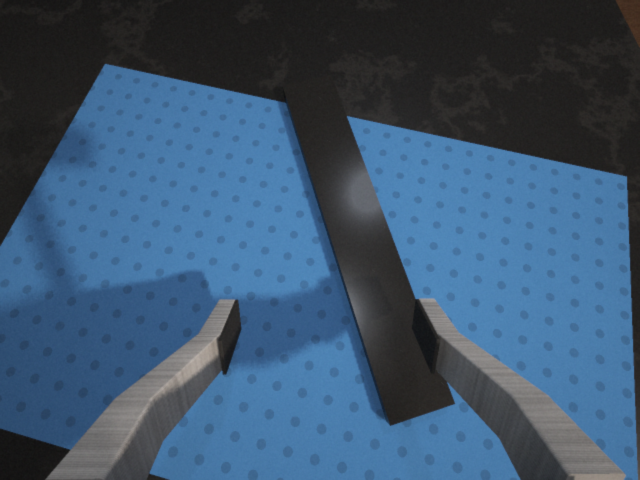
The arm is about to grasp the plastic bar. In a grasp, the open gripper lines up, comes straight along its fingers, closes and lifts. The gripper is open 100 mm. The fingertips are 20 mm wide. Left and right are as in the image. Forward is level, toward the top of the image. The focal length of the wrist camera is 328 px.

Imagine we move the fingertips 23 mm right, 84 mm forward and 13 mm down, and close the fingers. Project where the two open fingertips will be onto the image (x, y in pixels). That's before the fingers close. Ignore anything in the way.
(287, 192) and (430, 192)

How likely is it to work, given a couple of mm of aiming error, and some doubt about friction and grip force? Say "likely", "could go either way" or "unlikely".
unlikely

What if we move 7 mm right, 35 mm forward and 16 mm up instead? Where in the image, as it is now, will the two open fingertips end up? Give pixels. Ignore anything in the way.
(250, 248) and (427, 247)

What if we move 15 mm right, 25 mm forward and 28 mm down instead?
(274, 280) and (421, 279)

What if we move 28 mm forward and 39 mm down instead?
(255, 279) and (394, 279)

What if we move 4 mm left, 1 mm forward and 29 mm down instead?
(243, 317) and (395, 316)

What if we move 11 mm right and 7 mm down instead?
(260, 315) and (427, 314)

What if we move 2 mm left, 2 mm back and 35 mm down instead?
(248, 322) and (396, 321)

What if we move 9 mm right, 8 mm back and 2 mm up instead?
(254, 328) and (432, 327)
